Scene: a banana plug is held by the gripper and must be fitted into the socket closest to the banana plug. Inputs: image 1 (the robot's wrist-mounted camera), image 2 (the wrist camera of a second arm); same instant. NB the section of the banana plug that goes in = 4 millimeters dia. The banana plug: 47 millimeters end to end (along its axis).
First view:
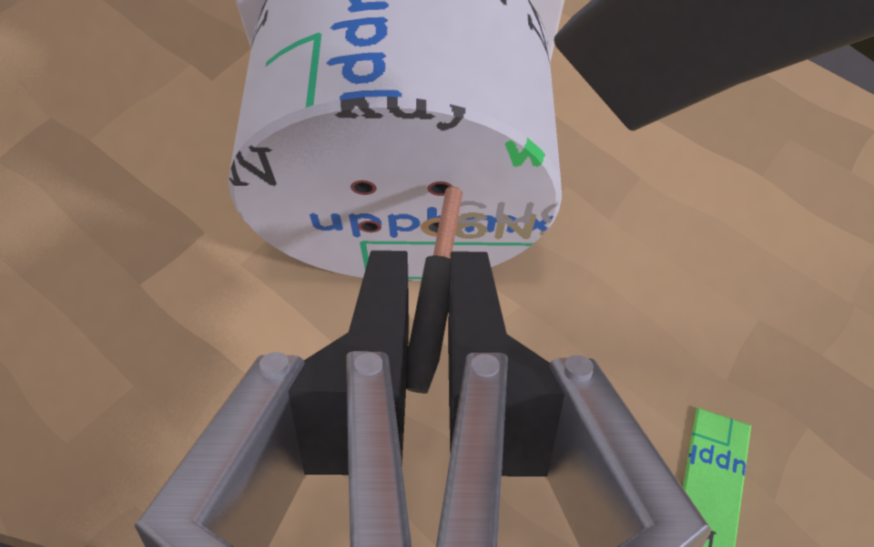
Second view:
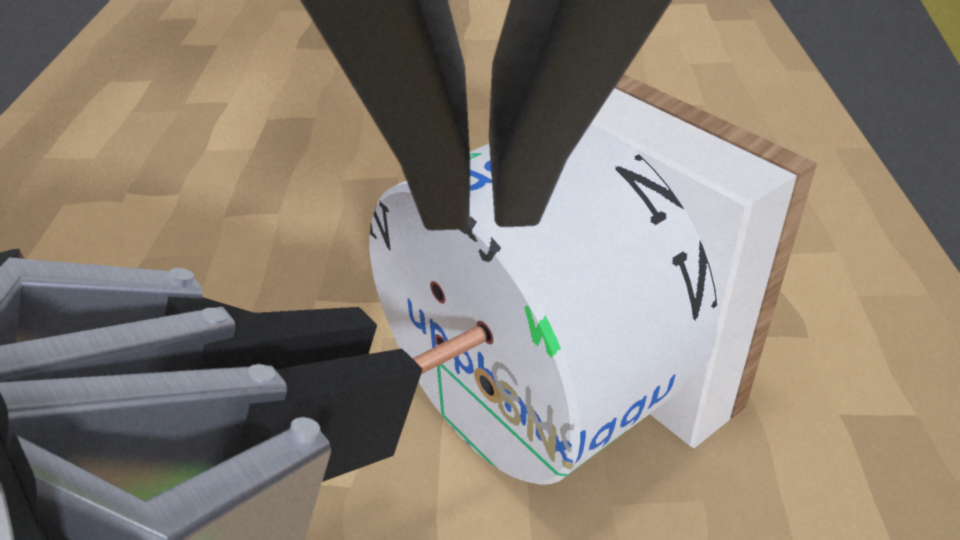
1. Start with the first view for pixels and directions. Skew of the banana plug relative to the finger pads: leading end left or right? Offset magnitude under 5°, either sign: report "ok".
right
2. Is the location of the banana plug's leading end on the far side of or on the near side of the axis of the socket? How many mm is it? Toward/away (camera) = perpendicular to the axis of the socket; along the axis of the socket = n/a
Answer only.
4.2 mm to the near side
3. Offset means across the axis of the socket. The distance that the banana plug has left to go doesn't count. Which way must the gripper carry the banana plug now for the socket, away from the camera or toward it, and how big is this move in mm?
Away from the camera, 4.2 mm.
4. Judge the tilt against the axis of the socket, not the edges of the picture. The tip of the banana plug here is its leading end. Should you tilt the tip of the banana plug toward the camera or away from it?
away
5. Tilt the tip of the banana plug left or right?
Left
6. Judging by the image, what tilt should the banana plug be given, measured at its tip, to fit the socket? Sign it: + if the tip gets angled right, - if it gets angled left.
-10°
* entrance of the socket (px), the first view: [440, 188]
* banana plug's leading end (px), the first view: [454, 189]
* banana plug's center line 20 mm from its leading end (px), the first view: [439, 270]
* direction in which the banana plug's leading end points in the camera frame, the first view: [0.17, -0.93, 0.33]
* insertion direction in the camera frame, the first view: [0.01, -0.90, 0.44]
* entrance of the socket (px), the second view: [485, 332]
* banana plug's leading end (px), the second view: [483, 332]
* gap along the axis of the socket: 3.0 mm
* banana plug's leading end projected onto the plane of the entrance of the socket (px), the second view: [493, 326]
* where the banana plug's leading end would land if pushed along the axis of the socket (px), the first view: [454, 178]
